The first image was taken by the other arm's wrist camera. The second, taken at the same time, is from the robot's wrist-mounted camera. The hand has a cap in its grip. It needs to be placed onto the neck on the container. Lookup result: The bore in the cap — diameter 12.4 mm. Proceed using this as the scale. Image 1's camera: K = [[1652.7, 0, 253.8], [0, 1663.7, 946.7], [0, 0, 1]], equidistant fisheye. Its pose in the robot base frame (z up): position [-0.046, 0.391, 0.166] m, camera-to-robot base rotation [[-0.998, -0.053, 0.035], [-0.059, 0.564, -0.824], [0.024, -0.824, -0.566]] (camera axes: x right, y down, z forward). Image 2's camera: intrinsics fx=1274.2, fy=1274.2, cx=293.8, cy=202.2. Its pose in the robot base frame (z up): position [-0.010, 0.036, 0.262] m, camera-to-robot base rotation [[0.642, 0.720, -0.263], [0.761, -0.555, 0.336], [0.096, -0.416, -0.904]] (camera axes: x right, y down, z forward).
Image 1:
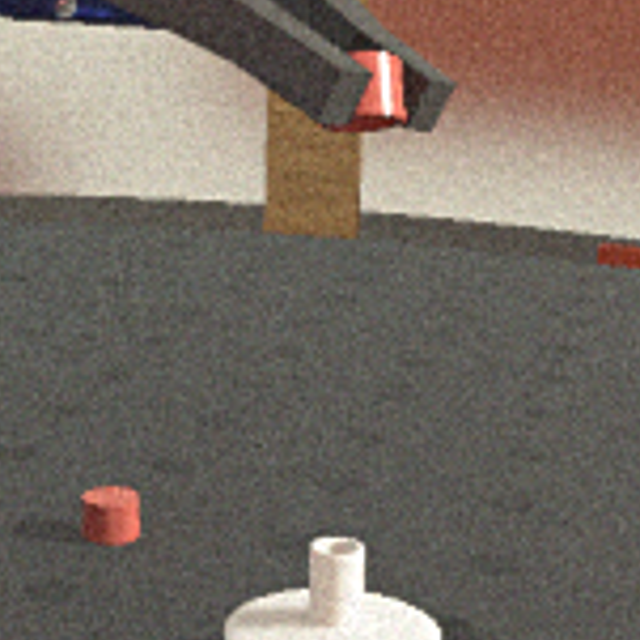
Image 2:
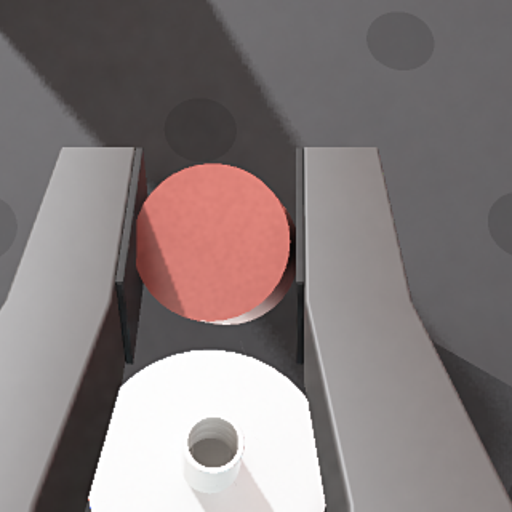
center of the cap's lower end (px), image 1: (362, 124)
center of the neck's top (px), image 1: (337, 546)
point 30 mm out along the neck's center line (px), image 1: (344, 403)
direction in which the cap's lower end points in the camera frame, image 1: [0.08, 0.96, 0.25]
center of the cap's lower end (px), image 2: (227, 252)
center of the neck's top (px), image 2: (213, 442)
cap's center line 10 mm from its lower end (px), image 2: (214, 243)
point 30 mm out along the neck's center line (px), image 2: (221, 392)
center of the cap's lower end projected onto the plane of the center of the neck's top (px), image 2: (203, 442)
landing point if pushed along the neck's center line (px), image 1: (342, 544)
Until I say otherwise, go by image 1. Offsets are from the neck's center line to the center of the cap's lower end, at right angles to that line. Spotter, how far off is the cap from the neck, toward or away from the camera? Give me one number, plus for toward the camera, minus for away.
-1.4 mm
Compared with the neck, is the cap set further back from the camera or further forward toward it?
Further back
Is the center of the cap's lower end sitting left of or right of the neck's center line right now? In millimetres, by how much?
right, 1.0 mm
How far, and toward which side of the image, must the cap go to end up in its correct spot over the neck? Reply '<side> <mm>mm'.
left 1.0mm
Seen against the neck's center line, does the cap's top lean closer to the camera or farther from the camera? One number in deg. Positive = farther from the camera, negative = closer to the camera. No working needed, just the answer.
19
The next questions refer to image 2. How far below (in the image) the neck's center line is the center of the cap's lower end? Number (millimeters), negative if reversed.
0.1
